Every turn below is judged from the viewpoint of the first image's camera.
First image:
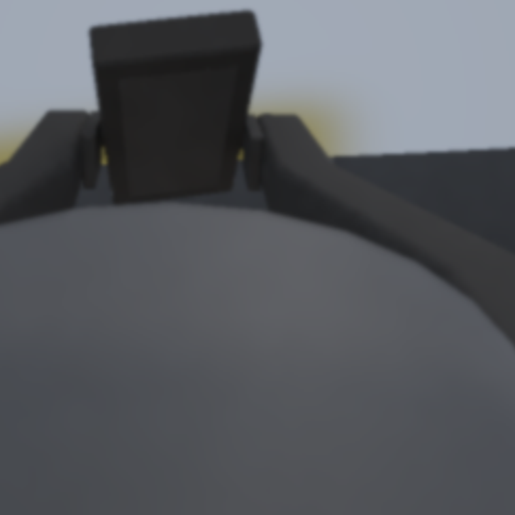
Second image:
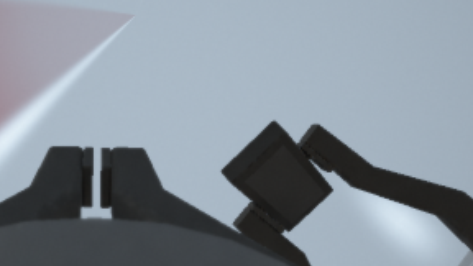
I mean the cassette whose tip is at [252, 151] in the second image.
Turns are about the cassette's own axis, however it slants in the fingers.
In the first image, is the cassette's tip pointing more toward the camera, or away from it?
Away
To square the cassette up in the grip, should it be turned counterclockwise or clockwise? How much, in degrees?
9 degrees clockwise
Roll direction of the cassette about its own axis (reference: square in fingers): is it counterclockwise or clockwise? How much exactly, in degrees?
9 degrees counterclockwise
